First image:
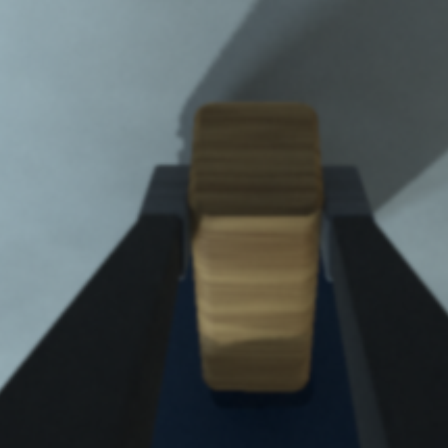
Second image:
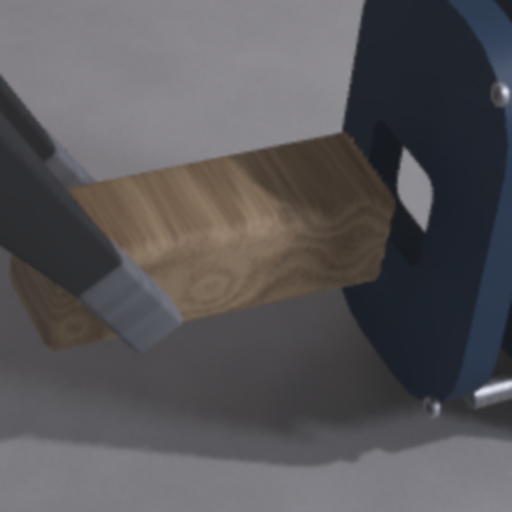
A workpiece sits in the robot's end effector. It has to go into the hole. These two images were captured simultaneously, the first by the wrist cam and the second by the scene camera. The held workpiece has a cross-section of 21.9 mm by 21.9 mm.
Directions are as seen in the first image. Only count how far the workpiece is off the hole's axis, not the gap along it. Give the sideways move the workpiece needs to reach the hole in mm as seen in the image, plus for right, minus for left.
+1 mm
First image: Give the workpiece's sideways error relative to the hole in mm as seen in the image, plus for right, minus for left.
-1 mm
